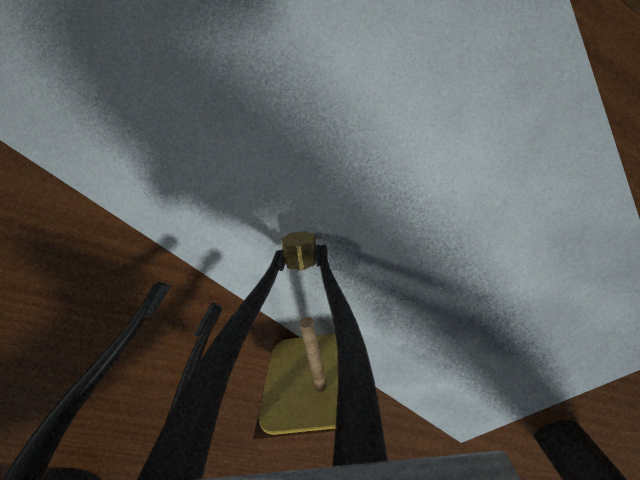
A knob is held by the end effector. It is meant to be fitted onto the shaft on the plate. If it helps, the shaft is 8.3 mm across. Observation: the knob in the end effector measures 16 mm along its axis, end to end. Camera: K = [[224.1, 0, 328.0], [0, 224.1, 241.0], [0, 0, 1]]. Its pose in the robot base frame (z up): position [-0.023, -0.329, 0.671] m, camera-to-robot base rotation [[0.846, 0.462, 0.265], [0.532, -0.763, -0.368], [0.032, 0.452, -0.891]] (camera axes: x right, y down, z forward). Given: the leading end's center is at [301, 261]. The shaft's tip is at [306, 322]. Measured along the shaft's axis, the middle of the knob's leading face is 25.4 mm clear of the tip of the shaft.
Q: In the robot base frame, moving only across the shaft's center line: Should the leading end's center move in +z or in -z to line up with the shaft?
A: +z
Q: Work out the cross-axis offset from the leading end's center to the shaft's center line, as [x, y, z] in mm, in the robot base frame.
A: [0.2, 0.2, 26.1]
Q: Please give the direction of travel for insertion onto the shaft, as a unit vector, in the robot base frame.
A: [0.63, -0.78, 0.00]
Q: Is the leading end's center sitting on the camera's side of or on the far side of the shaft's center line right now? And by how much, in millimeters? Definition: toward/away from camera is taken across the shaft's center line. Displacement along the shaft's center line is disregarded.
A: 25.6 mm to the far side
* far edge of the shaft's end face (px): [305, 317]
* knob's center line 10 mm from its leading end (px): [299, 247]
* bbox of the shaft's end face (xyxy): [299, 316, 313, 327]
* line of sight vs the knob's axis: 58.8°
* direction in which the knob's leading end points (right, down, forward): [0.06, 0.89, 0.45]
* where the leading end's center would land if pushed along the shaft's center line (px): [307, 292]
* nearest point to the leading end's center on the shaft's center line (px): [298, 287]
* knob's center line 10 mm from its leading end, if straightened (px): [298, 247]
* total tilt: 3.3°
